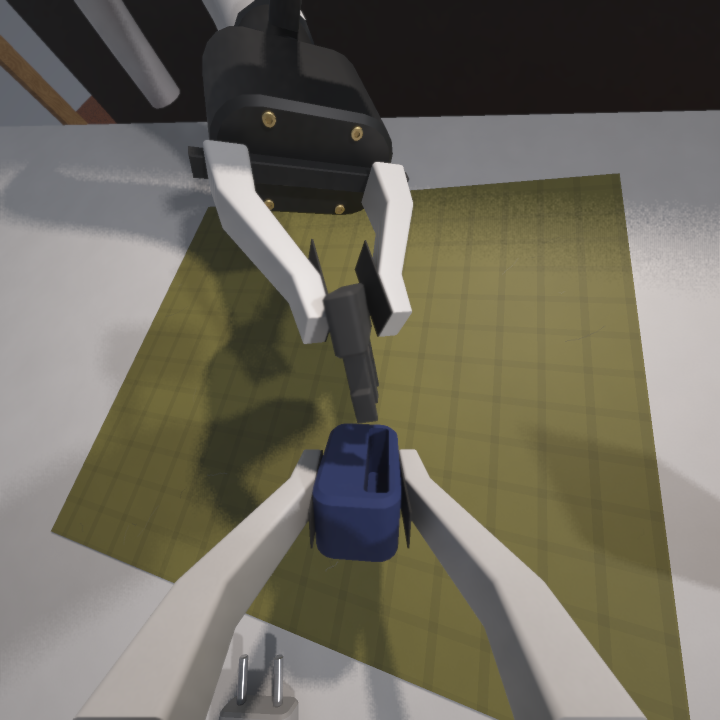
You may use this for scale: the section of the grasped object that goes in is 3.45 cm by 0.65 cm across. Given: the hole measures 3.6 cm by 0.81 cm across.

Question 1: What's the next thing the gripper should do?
Tilt the grasped object's back end 11° to the right, pivoting on its leading end. Shift the grasped object 3 mm to the right and 6 mm toward the viewer. Then guide it straight in.
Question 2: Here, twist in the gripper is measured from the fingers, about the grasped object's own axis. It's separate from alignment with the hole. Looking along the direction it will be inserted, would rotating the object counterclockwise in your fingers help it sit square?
Yes
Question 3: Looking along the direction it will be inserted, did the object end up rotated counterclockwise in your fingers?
No
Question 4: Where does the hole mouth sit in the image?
(377, 455)
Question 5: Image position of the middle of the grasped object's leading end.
(369, 400)
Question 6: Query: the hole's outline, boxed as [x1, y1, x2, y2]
[363, 427, 389, 493]
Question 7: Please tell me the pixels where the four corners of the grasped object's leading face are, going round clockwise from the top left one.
(363, 385), (378, 383), (377, 421), (357, 424)
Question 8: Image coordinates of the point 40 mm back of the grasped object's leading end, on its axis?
(345, 289)
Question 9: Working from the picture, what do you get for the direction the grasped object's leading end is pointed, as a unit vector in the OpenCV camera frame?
[0.20, 0.94, 0.28]
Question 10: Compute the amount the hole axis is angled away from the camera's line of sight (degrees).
53°
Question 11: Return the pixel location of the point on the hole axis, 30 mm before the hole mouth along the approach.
(379, 378)
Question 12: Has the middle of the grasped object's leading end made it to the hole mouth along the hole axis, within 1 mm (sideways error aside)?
no
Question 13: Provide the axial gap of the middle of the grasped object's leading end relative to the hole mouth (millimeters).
18 mm
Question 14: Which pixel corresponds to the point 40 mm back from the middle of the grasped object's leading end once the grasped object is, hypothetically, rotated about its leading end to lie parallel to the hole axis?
(370, 287)
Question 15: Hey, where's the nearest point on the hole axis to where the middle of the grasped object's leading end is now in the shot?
(378, 409)
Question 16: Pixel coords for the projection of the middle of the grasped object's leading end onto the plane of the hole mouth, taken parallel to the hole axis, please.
(369, 444)
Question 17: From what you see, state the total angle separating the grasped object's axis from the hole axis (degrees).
12°
